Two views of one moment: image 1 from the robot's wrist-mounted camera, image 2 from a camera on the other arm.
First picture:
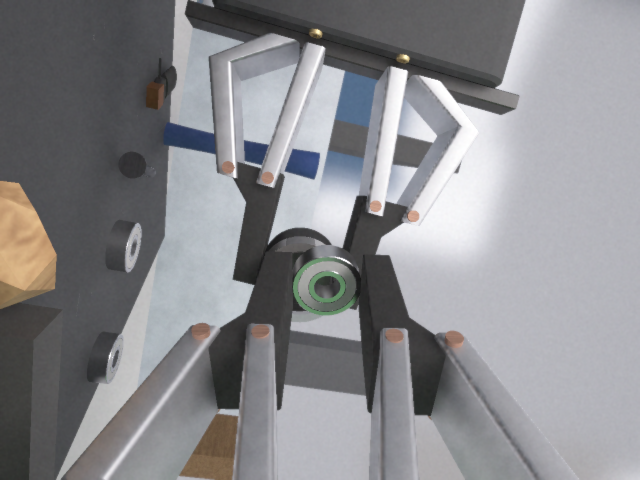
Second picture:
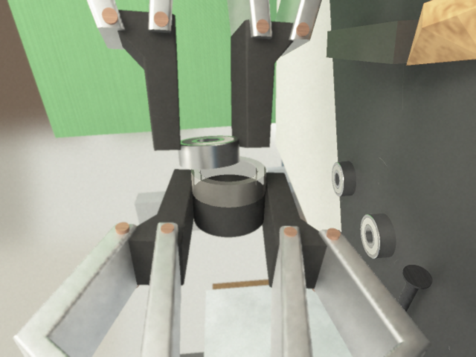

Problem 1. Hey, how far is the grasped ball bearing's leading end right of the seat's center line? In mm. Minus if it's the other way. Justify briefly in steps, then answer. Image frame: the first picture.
Leading end at x=325, y=274, seat at x=300, y=283
Gap along the axis ≈ 6.5 mm
Pushed straight in, it lands at x=324, y=268
Its miss has a component of 25.4 px right
Scale that way ≈ 2.67 px/mm
Offset = 25.4 / 2.67 = 9.5 mm
So: 9.5
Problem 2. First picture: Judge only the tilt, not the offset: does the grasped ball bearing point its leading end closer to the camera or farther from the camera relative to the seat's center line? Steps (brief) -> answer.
If it were straight, the grasped ball bearing would be seen about 20° from end-on
It's seen about 30° from end-on
Its tail end leans 30 - 20 = 10° farther from the camera, so its leading end points closer to the camera
So: closer
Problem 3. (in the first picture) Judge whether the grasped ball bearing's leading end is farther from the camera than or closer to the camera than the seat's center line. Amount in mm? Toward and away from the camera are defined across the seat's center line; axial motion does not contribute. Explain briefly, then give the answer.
The first picture: leading end at x=325, y=274, seat at x=300, y=283
The second picture: leading end at x=209, y=161, seat at x=228, y=168
Let g be the gap along the axis, d the offset away from the first picture's camera, and s the offset to the right in the first picture
s ≈ 9.5 mm
In the first picture it looks -3.2 mm out along the axis: 0.36 g + 0.93 d - 0.07 s = -3.2
In the second picture it looks 2.8 mm out along the axis: 0.92 g + 0.37 d - 0.12 s = 2.8
Solving: g = 6.4 mm, d = -5.2 mm
So: 5.2 mm closer
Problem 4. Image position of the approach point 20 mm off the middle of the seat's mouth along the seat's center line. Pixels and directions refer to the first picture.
x=300, y=305
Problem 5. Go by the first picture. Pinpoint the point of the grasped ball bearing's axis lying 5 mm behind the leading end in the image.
x=326, y=281
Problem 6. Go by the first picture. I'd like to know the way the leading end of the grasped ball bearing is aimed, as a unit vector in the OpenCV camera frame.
[-0.05, -0.43, 0.90]
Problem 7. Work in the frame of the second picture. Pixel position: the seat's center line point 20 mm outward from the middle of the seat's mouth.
x=228, y=122
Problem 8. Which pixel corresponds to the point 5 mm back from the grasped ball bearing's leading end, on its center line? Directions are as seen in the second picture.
x=208, y=149
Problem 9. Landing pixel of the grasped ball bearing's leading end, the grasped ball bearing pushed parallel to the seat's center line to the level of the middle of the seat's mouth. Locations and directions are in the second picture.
x=210, y=176
